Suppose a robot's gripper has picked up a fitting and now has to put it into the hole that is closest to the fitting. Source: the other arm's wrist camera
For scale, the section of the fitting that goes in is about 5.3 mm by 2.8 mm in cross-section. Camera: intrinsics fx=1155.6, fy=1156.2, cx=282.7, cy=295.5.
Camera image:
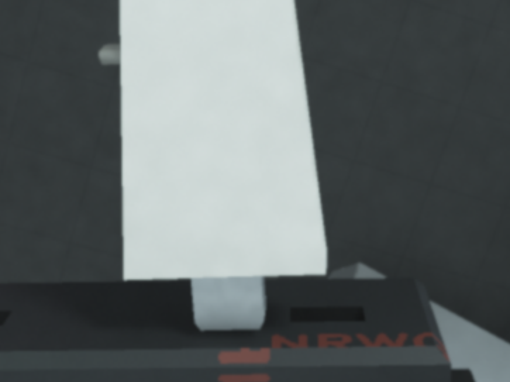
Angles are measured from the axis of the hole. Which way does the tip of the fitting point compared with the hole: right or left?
Right

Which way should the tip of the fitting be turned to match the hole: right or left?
Left

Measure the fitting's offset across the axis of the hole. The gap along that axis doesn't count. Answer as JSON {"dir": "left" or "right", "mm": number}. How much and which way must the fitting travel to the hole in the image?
{"dir": "right", "mm": 7.7}

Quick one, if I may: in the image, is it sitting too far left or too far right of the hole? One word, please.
left

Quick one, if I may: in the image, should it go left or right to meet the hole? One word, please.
right

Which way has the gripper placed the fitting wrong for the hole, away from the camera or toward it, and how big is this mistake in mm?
Toward the camera, 4.0 mm.

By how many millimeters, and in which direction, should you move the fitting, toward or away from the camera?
4.0 mm away from the camera

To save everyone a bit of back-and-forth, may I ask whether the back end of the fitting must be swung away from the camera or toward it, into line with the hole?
Away
